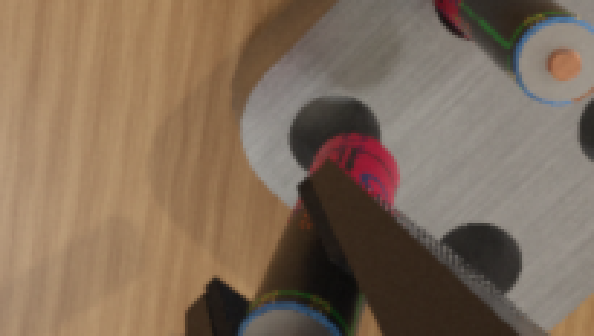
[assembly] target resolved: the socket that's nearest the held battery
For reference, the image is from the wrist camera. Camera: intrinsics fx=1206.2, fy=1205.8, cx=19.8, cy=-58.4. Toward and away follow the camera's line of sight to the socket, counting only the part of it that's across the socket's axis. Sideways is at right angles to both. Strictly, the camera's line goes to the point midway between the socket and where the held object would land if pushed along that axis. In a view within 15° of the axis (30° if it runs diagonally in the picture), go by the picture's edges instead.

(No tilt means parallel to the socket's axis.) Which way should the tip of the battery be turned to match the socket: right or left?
Left

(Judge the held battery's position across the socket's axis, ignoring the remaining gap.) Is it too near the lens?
Yes

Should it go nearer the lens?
No
